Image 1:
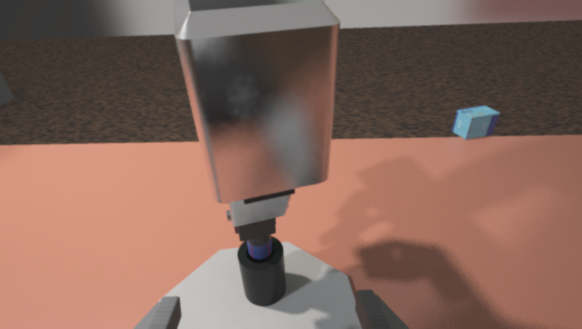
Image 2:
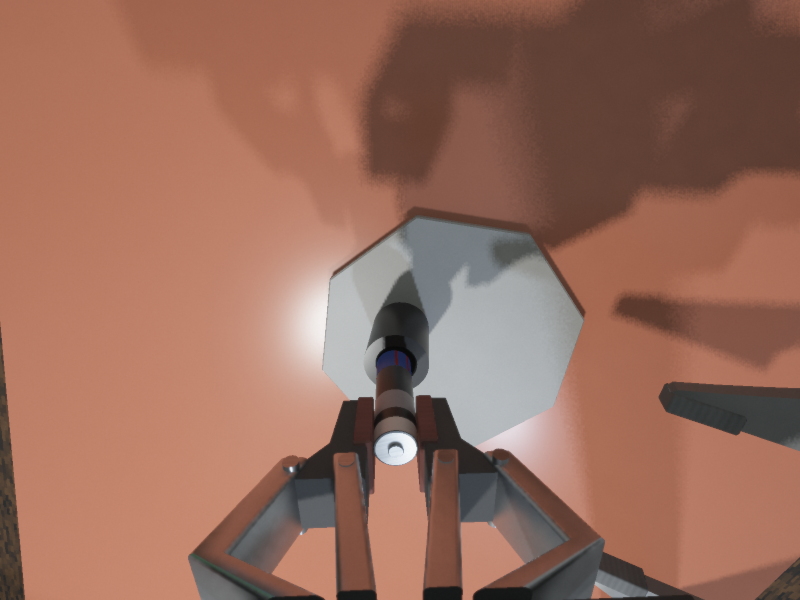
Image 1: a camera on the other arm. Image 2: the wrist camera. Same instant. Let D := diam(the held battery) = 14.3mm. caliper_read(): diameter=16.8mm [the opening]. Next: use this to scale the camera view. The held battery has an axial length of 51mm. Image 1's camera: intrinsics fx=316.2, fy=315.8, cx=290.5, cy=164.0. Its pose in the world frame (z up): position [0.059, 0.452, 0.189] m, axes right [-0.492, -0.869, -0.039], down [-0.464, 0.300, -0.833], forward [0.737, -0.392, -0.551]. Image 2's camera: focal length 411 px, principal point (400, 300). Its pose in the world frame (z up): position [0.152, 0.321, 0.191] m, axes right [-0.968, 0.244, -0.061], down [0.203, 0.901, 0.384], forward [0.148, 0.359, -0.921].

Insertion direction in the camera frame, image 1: [0.04, 0.83, 0.55]
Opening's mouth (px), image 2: (396, 364)

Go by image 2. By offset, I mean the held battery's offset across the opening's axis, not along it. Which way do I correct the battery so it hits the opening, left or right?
right

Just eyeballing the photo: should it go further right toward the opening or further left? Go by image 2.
It should go further right.
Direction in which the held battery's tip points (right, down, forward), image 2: [-0.03, -0.38, 0.92]
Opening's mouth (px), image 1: (260, 251)
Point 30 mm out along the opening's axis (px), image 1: (255, 214)
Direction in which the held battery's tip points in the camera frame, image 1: [0.02, 0.78, 0.62]
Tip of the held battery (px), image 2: (393, 364)
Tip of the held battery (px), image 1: (260, 249)

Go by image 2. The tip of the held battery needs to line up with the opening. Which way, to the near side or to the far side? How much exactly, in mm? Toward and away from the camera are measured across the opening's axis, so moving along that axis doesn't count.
0 mm
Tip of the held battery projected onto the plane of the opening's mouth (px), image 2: (393, 363)
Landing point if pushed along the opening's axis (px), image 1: (260, 250)
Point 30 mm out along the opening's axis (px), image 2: (390, 408)

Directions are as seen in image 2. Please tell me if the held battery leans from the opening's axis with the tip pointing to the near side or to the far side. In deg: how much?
Far side, 0.7 degrees
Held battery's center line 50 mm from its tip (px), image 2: (395, 449)
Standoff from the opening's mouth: 1 mm
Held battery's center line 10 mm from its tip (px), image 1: (259, 238)

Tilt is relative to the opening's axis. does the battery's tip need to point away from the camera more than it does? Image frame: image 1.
no

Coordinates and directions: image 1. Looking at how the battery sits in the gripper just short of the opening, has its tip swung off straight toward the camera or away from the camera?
Its tip has swung 5.1° away from the camera.
